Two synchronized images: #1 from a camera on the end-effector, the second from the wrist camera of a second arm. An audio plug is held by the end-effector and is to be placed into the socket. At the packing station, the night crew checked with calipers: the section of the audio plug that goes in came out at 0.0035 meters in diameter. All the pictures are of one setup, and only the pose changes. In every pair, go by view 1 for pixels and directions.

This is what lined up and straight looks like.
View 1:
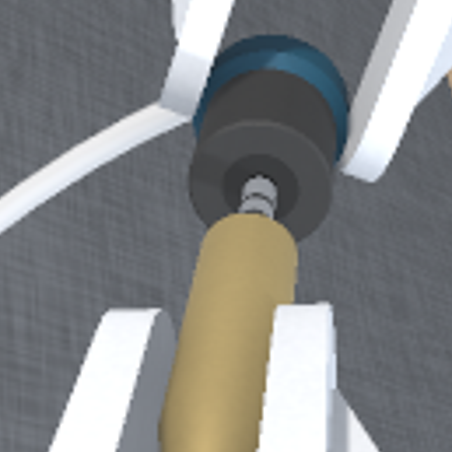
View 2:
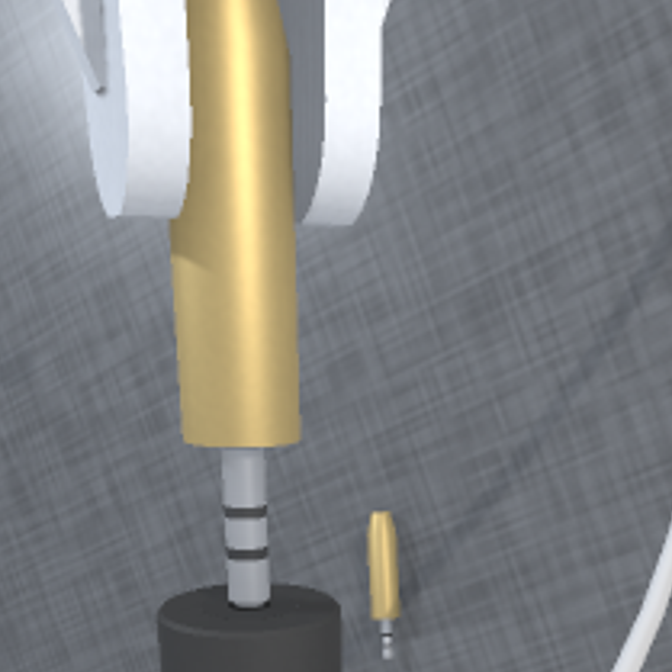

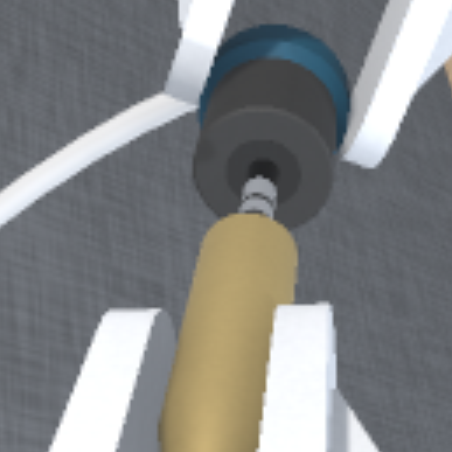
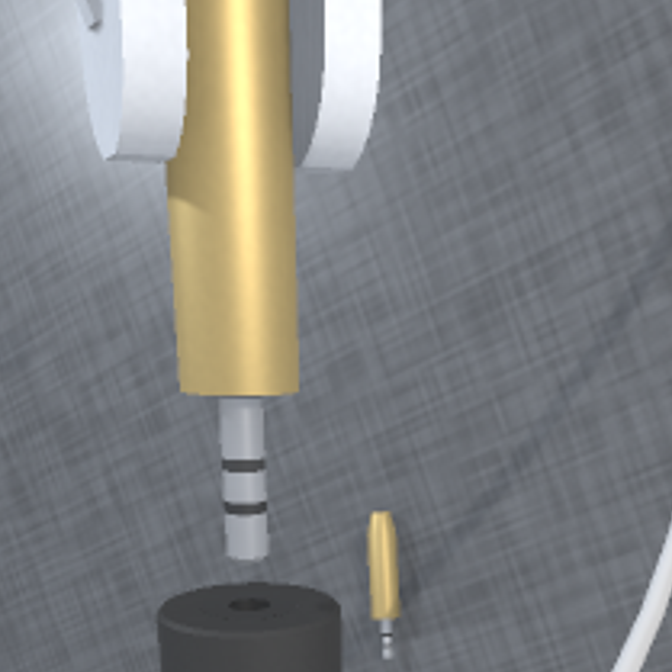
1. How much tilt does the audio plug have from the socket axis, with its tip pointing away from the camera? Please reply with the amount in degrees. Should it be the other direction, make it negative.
0

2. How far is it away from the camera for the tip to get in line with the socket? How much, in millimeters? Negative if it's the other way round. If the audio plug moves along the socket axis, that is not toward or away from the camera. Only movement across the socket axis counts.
0

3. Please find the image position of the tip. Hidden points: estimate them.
(260, 189)

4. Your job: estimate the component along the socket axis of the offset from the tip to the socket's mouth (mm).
4 mm
